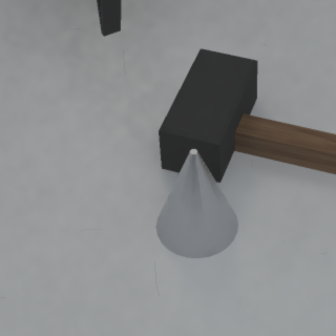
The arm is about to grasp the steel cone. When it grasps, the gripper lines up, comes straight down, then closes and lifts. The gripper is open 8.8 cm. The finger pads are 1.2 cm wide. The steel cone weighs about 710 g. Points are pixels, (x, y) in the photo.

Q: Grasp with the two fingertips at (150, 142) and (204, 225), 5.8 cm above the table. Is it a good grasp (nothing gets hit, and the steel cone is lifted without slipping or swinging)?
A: No.
